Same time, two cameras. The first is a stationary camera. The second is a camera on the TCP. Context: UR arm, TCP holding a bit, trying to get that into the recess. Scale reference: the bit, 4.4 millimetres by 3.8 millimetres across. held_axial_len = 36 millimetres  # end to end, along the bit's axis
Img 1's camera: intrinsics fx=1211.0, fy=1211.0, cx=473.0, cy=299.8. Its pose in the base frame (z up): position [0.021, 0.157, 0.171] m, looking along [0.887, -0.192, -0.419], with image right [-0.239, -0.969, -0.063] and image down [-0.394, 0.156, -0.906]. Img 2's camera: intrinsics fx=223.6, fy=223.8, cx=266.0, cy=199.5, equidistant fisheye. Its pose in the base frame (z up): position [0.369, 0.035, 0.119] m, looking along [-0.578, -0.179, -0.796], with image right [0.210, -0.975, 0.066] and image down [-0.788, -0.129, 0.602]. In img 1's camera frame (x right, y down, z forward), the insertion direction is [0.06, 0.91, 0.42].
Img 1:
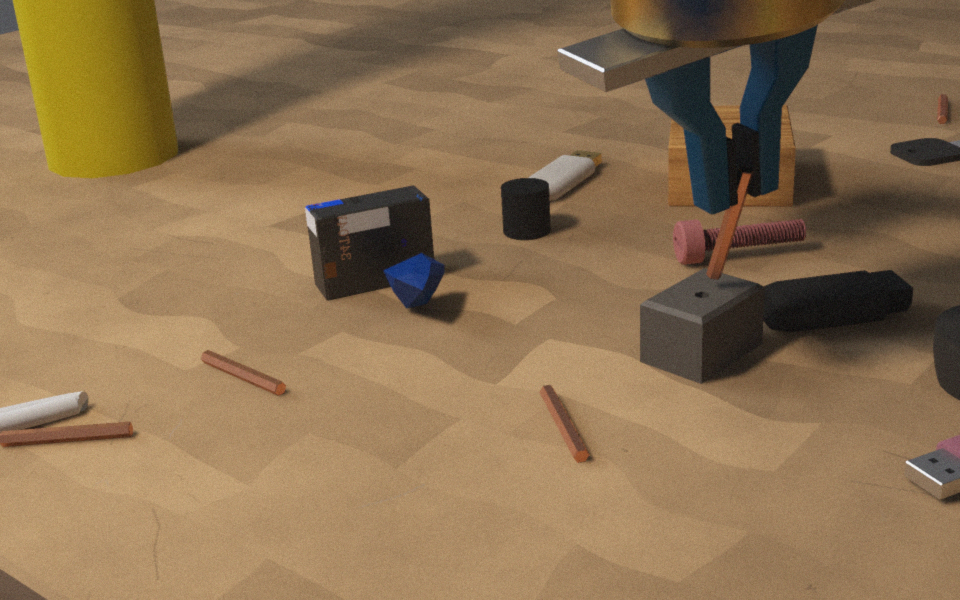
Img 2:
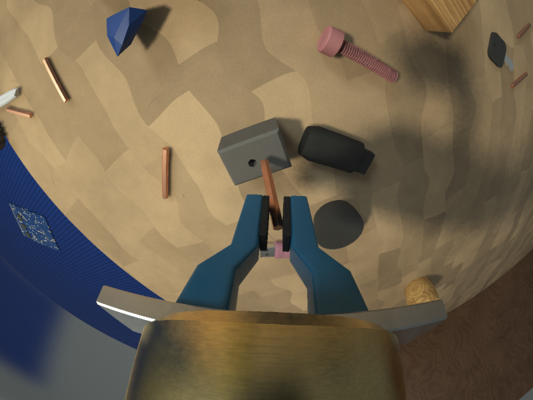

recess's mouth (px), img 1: (702, 294)
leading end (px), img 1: (713, 276)
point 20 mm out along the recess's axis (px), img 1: (703, 231)
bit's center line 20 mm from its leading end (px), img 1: (731, 219)
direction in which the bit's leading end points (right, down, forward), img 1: [-0.13, 0.80, 0.59]
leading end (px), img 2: (264, 161)
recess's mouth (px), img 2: (252, 163)
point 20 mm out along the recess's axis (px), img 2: (253, 185)
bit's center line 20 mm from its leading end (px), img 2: (271, 194)
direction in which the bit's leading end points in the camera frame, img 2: [-0.15, -0.79, 0.60]
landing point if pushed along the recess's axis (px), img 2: (263, 158)
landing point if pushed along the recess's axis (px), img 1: (713, 287)

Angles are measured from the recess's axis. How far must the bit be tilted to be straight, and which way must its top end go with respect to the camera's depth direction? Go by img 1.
10 degrees, top end away from the camera

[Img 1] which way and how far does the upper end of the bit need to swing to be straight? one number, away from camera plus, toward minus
+10°

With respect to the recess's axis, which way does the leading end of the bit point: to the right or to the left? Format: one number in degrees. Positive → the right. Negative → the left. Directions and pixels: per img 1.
-13

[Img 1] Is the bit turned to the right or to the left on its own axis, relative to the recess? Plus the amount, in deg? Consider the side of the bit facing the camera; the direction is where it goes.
Can't tell exactly from this view: somewhere between 34 degrees left and 6 degrees left. I'd look again from closer, or from another side.

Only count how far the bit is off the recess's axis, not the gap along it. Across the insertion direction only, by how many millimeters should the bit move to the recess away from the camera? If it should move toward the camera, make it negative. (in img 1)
-5.3 mm

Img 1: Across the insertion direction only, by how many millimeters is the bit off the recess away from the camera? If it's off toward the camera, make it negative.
+5.3 mm

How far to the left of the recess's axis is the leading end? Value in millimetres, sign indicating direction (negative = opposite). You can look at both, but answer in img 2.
-5.8

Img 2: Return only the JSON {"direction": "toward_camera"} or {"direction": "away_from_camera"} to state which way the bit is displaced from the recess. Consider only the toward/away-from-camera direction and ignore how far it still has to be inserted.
{"direction": "toward_camera"}
